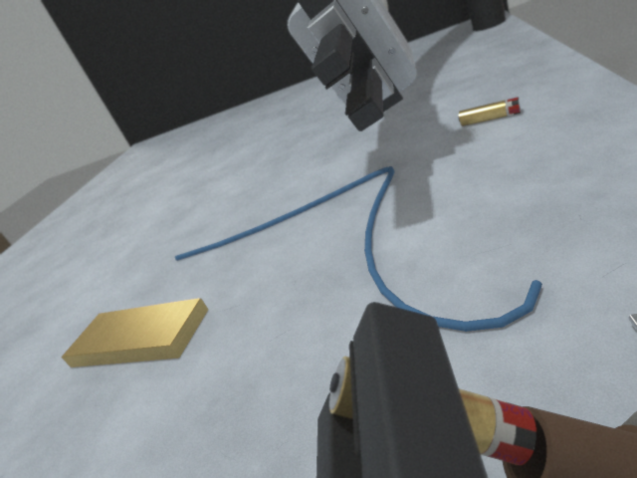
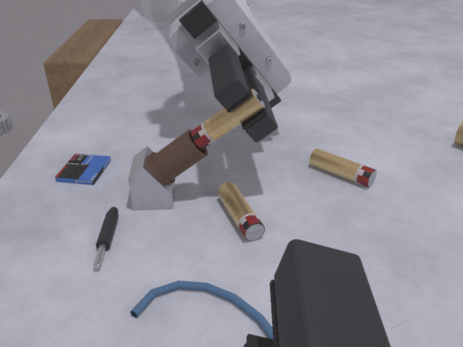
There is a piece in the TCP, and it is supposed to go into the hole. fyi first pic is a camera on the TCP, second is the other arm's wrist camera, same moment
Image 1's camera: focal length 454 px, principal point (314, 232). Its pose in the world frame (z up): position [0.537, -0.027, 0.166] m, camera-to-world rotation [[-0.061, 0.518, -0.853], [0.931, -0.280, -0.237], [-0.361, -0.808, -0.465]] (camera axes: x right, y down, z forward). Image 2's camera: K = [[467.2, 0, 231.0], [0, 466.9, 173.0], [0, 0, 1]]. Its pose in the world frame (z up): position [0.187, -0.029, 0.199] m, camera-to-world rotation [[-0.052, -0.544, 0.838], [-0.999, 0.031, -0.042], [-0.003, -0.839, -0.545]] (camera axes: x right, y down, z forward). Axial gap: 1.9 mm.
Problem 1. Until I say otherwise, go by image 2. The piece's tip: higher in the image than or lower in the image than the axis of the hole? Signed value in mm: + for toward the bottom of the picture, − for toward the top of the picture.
-1.7
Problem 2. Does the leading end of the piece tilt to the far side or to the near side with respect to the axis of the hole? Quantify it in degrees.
far side, 2°
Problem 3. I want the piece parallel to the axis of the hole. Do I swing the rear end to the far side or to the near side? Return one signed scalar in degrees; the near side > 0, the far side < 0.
-2
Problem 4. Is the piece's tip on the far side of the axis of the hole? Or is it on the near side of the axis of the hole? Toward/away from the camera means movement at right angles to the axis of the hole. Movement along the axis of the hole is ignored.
near side
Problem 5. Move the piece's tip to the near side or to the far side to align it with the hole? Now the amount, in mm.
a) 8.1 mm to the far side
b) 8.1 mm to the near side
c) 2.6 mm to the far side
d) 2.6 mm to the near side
c
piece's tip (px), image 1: (520, 435)
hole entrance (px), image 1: (524, 449)
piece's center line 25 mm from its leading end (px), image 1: (429, 409)
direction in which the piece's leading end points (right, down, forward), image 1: [0.96, 0.29, 0.05]
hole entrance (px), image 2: (197, 142)
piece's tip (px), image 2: (197, 139)
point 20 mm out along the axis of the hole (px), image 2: (221, 125)
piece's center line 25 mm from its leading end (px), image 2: (227, 119)
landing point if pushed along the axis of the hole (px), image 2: (195, 141)
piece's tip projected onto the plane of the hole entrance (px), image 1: (527, 437)
